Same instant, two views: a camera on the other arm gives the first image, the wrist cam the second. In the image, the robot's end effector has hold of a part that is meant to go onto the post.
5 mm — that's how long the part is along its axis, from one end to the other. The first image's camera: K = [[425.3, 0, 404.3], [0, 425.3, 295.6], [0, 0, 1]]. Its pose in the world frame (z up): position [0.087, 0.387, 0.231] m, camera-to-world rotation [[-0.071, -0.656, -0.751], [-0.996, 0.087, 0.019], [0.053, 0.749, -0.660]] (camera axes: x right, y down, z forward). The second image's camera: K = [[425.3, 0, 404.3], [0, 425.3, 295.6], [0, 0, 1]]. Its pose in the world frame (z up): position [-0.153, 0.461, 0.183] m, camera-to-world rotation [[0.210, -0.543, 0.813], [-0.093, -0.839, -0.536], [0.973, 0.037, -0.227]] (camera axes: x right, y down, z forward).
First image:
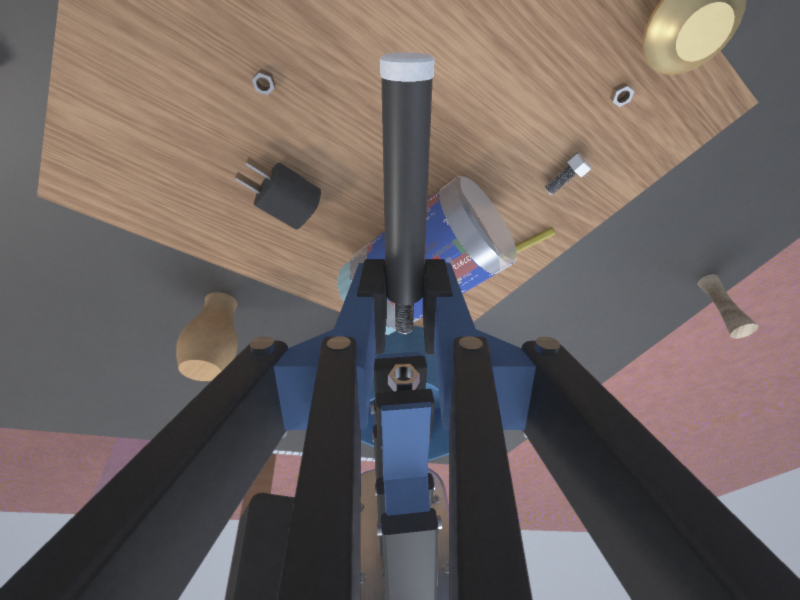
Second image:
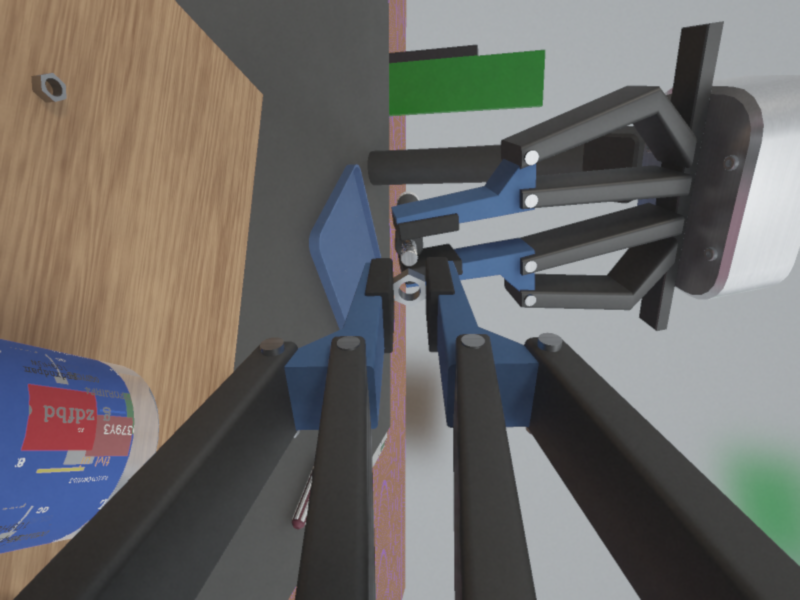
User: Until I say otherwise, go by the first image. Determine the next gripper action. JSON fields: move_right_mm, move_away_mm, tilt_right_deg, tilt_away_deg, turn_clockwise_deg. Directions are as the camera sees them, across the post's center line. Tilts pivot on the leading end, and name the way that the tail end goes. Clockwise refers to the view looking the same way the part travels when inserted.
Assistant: {"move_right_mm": 0.0, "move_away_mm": 0.0, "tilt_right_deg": 0, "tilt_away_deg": 0, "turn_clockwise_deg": 0}
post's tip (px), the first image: (404, 327)
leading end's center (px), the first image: (403, 373)
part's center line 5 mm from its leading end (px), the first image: (403, 383)
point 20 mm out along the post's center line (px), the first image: (403, 371)
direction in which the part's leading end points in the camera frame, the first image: [0.01, -0.81, -0.59]
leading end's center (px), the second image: (409, 283)
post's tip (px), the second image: (409, 258)
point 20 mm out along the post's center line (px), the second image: (409, 282)
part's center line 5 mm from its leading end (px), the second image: (409, 291)
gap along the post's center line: 20.8 mm
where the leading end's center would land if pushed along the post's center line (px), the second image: (409, 258)
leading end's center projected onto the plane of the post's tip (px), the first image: (404, 327)
